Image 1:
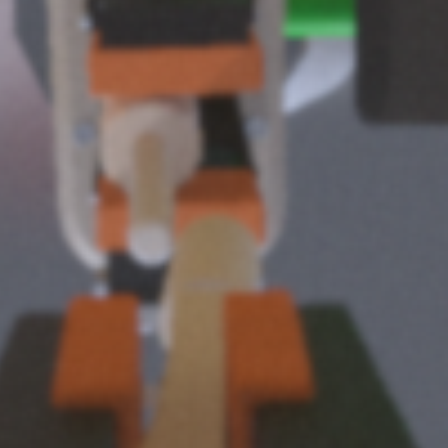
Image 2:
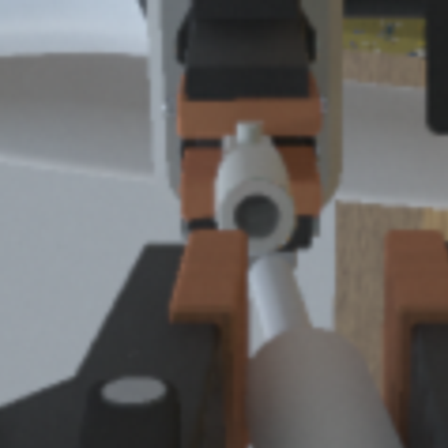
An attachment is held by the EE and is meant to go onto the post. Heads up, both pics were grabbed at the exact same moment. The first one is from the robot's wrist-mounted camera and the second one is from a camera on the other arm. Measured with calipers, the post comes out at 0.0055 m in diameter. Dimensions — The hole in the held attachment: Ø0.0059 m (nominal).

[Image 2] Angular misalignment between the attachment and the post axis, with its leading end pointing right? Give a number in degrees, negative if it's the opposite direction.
-2.4
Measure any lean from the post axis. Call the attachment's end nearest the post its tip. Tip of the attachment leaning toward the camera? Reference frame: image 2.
Yes
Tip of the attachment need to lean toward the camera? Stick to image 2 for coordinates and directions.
No
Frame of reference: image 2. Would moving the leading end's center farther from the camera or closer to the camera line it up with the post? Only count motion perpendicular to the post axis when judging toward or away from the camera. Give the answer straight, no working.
Farther
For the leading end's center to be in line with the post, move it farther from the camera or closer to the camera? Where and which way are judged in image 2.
Farther
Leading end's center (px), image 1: (216, 255)
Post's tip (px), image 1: (152, 242)
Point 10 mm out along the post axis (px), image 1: (153, 275)
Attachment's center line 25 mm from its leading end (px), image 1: (206, 330)
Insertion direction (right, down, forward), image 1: [-0.01, -0.45, 0.89]
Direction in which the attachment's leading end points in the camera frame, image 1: [0.07, -0.39, 0.92]
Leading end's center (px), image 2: (256, 216)
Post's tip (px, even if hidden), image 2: (271, 273)
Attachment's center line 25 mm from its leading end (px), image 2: (252, 178)
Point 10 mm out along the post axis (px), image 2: (263, 248)
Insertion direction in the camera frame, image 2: [0.14, 0.35, -0.93]
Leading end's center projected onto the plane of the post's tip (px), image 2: (257, 218)
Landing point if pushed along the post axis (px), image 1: (216, 253)
